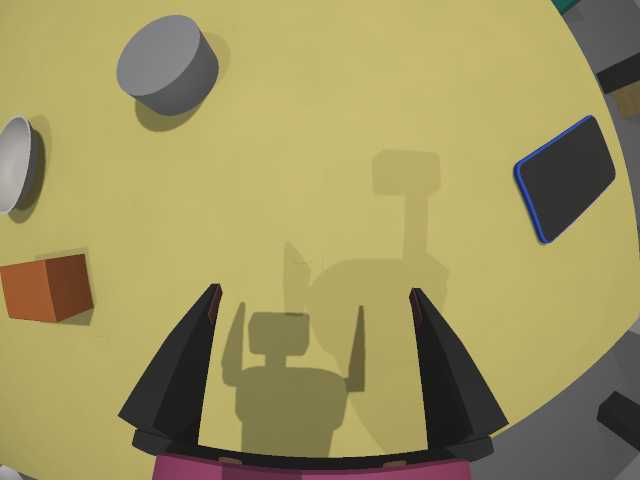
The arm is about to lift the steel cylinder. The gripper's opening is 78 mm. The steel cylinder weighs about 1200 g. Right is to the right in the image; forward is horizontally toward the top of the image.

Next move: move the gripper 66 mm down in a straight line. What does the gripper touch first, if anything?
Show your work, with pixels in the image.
Path of the gripper's tip: (315, 292) to (316, 267)
Height above the table: 85 mm to 19 mm
Nothing is in the way.
Answer: Nothing
